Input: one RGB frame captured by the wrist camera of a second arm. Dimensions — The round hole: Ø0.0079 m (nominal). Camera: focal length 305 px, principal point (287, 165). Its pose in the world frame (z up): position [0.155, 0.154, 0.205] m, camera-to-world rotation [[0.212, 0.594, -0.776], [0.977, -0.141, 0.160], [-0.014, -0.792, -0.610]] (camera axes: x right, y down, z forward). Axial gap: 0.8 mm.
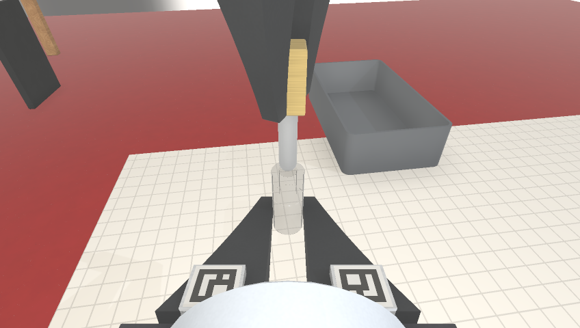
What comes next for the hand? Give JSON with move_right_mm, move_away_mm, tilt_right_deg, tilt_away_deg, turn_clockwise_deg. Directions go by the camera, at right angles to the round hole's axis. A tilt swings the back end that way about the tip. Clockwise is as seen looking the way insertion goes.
{"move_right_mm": 0.0, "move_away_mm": 0.0, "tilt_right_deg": 0, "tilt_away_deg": 0, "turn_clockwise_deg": 0}
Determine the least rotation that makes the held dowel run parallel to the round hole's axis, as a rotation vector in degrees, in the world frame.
[0, 0, 0]
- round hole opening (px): (287, 170)
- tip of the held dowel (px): (287, 169)
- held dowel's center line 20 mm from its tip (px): (287, 129)
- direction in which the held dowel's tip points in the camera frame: [0.00, 0.79, 0.61]
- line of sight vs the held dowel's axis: 52 deg
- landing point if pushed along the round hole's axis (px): (287, 170)
